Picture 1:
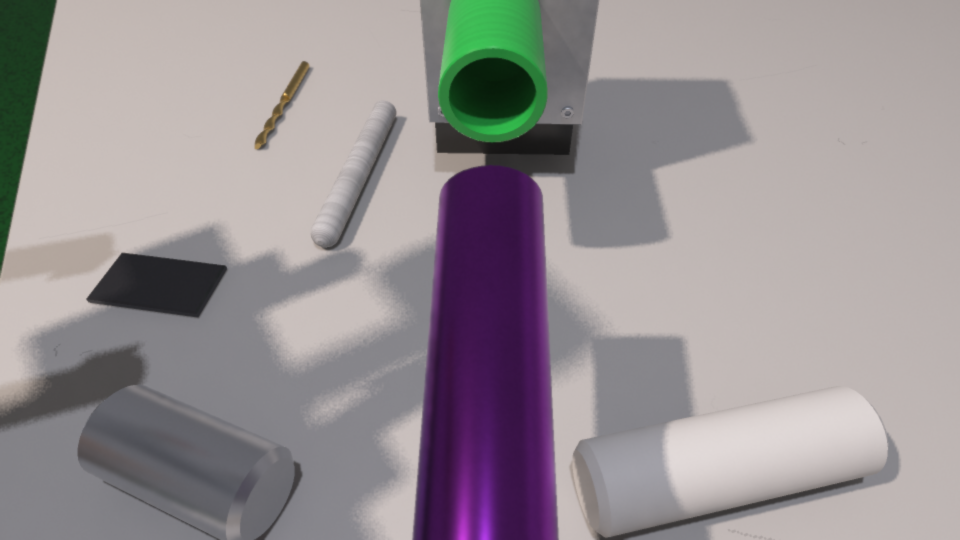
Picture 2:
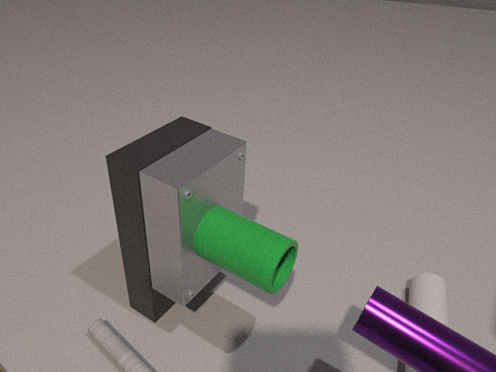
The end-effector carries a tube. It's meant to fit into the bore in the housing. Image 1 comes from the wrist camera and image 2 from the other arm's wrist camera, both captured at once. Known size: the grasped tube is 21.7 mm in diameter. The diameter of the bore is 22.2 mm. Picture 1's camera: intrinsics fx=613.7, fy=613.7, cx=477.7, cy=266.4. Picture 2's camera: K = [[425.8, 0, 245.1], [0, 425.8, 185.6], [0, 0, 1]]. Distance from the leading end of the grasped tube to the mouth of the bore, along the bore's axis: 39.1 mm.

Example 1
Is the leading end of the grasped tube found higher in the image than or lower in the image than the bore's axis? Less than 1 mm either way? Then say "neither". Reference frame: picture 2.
neither
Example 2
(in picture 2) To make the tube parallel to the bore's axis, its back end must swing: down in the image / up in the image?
Up
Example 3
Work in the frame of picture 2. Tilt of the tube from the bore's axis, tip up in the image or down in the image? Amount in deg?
5.3 deg up
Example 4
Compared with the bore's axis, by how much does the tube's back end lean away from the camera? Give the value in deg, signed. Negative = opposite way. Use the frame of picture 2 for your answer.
+6.1
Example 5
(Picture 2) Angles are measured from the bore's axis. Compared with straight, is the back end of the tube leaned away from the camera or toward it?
Away from the camera
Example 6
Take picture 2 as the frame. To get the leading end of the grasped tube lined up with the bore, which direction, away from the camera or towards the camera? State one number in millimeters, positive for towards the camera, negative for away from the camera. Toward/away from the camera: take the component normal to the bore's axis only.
+0.1
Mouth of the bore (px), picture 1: (492, 98)
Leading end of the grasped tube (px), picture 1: (491, 201)
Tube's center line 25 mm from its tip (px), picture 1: (489, 304)
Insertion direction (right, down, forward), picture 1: [0.03, -0.74, 0.67]
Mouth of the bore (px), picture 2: (284, 267)
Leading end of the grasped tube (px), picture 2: (364, 307)
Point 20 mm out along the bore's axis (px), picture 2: (323, 287)
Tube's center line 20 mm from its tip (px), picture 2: (409, 334)
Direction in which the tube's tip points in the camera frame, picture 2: [-0.82, -0.46, 0.34]
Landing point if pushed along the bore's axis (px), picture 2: (284, 267)
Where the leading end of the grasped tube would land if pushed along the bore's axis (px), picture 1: (493, 98)
